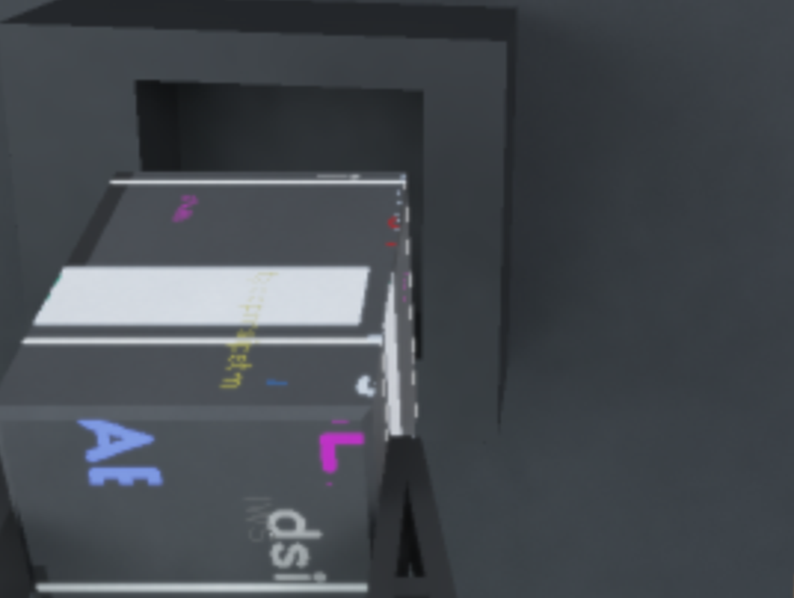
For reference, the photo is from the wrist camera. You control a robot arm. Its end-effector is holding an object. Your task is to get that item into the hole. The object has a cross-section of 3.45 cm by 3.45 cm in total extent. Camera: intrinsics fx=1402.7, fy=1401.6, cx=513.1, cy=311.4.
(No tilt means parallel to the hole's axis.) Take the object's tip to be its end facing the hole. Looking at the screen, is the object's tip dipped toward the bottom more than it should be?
No
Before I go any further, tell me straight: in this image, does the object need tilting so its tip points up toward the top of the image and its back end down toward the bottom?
No
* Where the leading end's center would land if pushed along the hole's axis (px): [320, 219]
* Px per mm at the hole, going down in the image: 6.5
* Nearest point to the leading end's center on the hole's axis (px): [232, 296]
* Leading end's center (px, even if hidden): [275, 291]
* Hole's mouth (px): [282, 224]
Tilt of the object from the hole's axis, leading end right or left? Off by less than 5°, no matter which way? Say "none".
none
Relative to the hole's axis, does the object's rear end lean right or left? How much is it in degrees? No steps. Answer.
Right, 2.8°
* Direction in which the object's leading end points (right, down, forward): [0.00, -0.53, 0.85]
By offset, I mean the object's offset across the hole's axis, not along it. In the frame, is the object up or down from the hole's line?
It's up from the line in the frame.
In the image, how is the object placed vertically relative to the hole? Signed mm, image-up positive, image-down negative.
+0.8 mm
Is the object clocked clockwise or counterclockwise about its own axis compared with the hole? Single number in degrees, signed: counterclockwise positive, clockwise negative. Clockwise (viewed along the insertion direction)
1.3
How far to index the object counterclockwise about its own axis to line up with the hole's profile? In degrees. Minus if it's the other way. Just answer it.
-1.3
